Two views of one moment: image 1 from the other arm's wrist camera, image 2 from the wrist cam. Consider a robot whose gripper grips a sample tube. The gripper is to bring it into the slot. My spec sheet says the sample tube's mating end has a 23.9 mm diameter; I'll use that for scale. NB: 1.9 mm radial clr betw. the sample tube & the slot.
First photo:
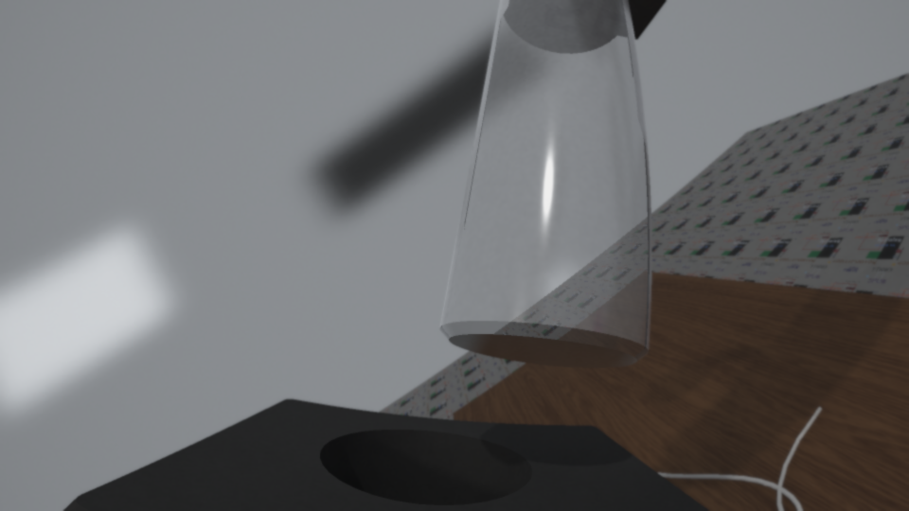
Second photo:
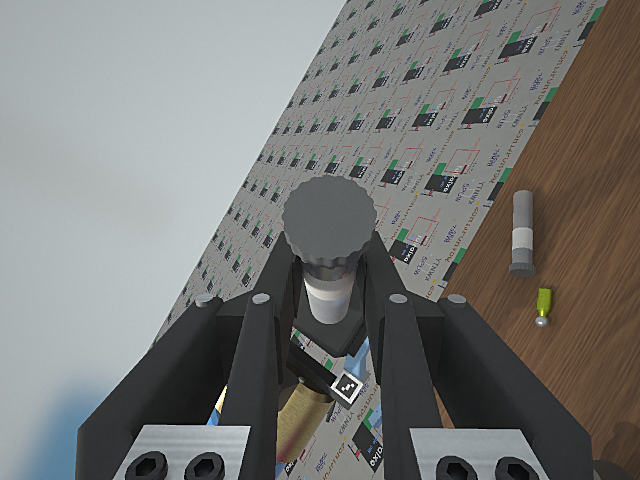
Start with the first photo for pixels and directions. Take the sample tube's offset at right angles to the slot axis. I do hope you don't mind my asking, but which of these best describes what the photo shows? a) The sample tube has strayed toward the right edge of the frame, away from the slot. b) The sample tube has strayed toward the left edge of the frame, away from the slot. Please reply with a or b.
a
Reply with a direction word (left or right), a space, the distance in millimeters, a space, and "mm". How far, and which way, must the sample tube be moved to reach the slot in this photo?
left 12.8 mm
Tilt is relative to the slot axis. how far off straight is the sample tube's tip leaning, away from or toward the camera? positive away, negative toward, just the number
-12.0°
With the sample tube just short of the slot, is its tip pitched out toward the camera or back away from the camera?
Out toward the camera
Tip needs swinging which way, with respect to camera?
Away from the camera.
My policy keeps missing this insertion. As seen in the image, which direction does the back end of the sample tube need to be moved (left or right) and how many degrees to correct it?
Left, 3.9 degrees
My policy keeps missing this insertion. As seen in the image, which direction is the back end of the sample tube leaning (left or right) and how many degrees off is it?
Right, 3.9 degrees
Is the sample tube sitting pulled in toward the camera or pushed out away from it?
Pulled in toward the camera, 5.6 mm.
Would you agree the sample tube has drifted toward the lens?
Yes
